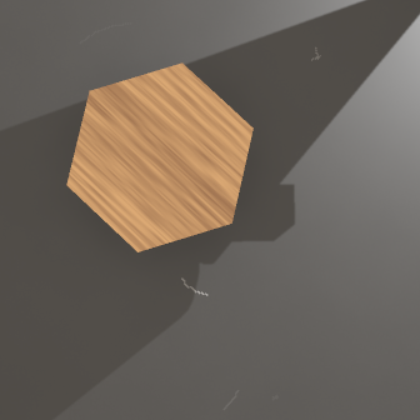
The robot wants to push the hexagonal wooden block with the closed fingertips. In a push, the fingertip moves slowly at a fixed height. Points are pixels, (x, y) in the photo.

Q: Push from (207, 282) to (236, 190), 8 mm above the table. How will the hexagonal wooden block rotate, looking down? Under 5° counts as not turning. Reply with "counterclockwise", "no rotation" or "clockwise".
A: counterclockwise
